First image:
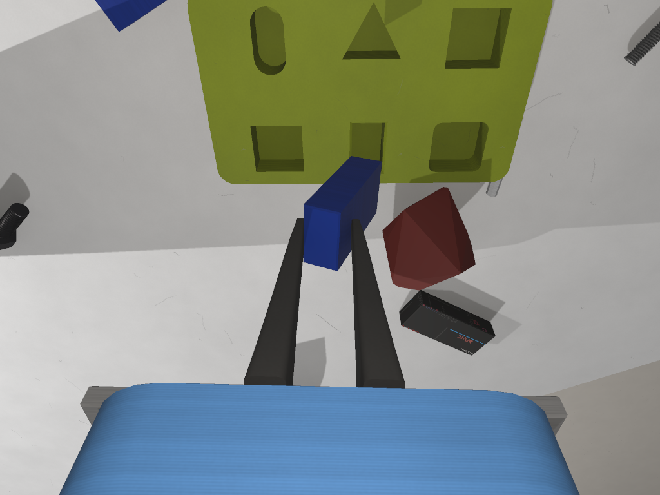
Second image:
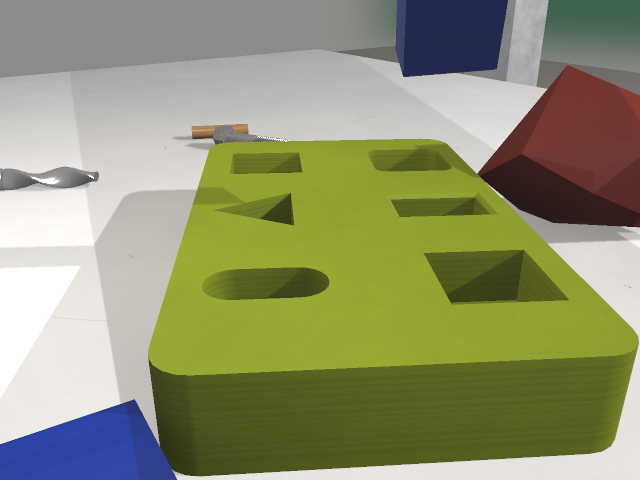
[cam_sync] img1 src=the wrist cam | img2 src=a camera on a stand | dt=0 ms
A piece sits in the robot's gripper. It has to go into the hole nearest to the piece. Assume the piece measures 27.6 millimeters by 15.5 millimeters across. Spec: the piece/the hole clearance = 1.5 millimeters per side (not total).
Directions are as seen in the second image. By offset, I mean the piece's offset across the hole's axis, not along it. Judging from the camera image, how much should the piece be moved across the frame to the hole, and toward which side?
2.3 mm toward the right

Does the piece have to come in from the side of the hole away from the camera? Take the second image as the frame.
No

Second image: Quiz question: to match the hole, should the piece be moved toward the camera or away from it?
Away from it

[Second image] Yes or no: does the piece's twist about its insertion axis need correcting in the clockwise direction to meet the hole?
No

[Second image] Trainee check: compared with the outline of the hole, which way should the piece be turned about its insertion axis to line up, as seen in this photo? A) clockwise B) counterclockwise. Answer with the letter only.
B

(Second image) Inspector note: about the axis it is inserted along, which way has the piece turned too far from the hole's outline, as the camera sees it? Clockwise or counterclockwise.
clockwise

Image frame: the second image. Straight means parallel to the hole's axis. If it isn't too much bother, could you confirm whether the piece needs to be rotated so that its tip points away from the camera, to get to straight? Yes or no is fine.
No
